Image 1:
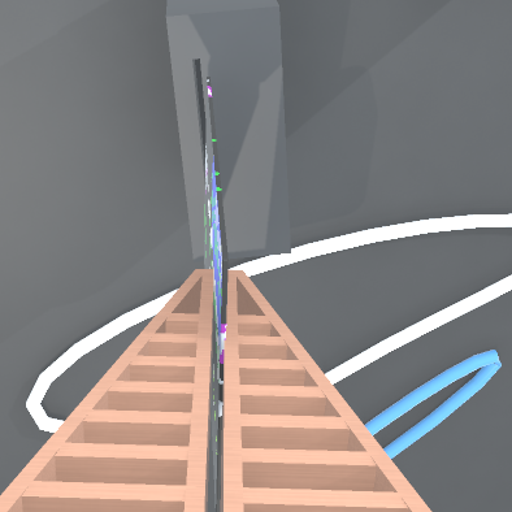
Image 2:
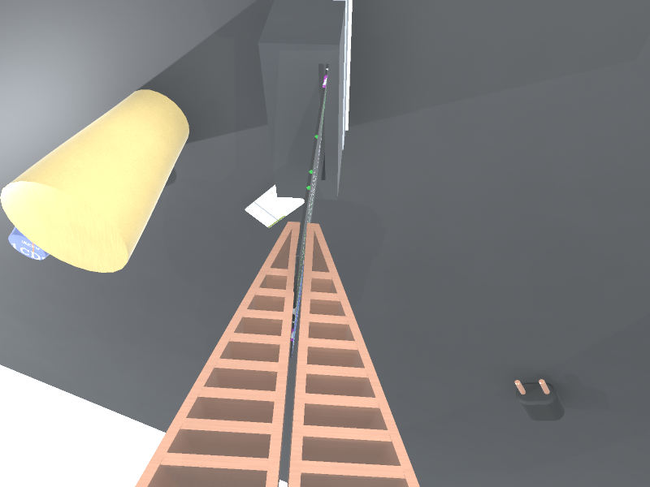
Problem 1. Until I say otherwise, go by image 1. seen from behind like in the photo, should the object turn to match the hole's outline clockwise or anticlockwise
anticlockwise
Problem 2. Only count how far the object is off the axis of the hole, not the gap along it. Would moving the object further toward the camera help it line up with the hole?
Yes
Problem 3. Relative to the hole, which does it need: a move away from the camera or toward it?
toward
